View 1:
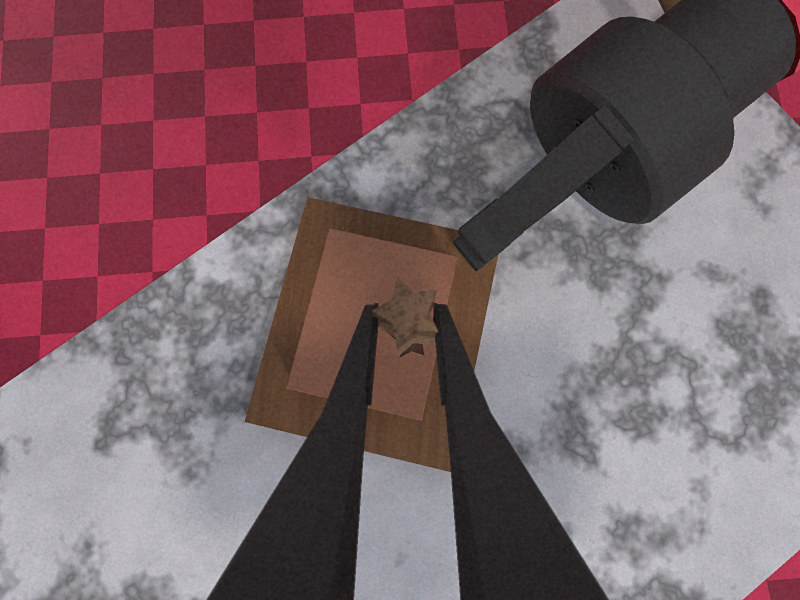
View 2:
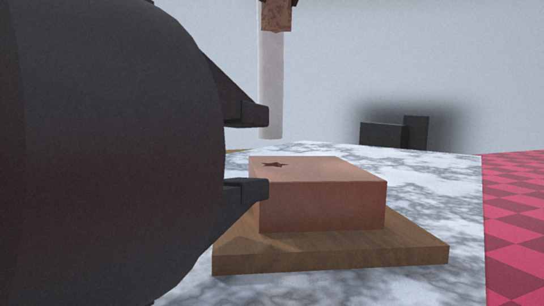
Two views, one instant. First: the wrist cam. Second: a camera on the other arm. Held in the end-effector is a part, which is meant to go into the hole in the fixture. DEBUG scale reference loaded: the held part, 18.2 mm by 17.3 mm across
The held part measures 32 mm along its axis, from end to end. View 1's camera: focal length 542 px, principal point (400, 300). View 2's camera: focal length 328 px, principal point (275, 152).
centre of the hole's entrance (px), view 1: (410, 339)
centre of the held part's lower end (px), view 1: (407, 327)
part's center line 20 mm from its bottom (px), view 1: (408, 318)
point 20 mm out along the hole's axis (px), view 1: (410, 334)
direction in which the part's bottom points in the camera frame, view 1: [0.01, 0.19, 0.98]
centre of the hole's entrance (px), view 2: (274, 164)
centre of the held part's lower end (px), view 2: (276, 30)
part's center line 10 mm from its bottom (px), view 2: (277, 12)
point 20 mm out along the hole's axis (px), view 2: (275, 131)
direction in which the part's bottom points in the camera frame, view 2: [-0.03, 0.99, 0.15]
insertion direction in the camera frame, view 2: [-0.03, 0.99, 0.15]
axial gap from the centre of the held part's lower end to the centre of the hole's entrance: 80 mm
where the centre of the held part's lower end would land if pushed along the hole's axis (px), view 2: (273, 163)
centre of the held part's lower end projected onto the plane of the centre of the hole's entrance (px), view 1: (407, 350)
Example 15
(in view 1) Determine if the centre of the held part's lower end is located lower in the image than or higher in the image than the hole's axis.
lower
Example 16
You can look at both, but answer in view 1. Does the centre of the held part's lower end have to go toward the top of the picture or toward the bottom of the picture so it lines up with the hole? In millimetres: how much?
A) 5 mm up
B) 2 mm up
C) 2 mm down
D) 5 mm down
A
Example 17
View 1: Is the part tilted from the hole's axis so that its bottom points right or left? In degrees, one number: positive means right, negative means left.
0
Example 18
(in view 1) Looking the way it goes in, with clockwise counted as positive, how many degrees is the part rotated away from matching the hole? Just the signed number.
-13
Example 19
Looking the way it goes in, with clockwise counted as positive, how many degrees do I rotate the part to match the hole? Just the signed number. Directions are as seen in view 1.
+13
